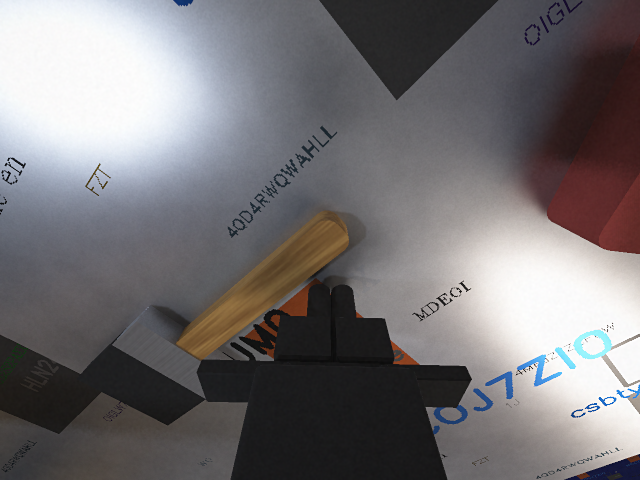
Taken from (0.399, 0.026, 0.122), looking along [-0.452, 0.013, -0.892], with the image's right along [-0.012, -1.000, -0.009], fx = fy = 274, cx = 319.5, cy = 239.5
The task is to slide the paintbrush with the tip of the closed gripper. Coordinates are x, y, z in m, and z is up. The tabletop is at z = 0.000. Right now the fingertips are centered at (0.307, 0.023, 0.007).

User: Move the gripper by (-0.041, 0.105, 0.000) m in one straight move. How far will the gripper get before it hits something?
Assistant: About 0.015 m

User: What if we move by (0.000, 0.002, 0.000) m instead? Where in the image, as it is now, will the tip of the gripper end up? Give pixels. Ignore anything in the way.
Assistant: (326, 297)
